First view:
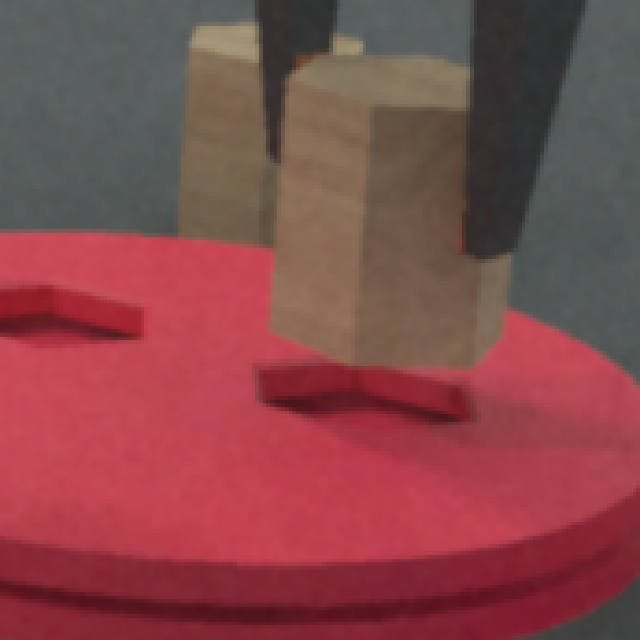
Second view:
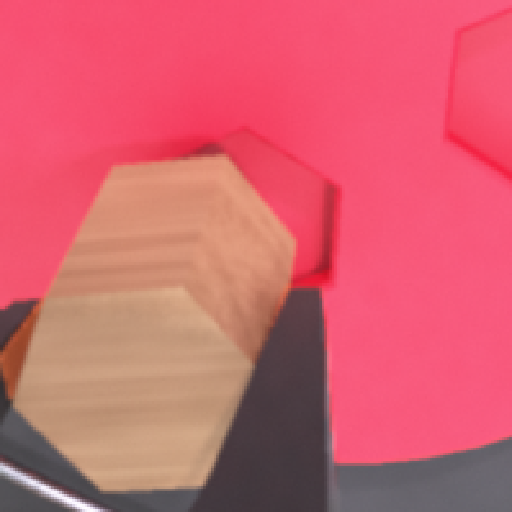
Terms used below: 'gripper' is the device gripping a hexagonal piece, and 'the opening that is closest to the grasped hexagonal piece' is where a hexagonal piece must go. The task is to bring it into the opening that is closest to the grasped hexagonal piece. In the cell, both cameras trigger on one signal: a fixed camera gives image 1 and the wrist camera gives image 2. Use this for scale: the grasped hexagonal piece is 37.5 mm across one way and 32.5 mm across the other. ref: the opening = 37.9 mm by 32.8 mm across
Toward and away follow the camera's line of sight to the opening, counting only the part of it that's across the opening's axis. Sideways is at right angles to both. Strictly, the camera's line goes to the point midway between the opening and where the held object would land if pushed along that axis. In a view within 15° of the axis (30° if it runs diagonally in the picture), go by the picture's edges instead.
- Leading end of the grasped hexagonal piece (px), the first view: [386, 334]
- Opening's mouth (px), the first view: [363, 391]
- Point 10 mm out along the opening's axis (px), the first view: [368, 331]
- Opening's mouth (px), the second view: [241, 231]
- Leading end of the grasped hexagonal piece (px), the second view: [185, 250]
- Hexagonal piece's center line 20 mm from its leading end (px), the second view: [164, 314]
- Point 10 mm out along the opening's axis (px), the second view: [234, 259]
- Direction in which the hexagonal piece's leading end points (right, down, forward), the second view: [-0.10, -0.52, 0.85]
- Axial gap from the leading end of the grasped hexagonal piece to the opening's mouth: 12.2 mm
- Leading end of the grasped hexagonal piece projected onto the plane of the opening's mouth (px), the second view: [196, 217]
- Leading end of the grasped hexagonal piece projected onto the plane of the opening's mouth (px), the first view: [380, 408]
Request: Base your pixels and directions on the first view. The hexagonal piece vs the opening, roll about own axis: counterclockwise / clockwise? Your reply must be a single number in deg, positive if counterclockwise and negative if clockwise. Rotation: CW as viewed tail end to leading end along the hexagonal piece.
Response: -20.3
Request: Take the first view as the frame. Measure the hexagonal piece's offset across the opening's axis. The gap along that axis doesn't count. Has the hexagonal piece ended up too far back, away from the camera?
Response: No
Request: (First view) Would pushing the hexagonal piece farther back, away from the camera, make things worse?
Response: No
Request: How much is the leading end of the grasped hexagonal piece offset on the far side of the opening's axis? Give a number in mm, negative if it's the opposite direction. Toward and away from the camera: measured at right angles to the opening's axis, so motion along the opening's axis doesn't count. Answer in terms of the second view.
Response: -0.2
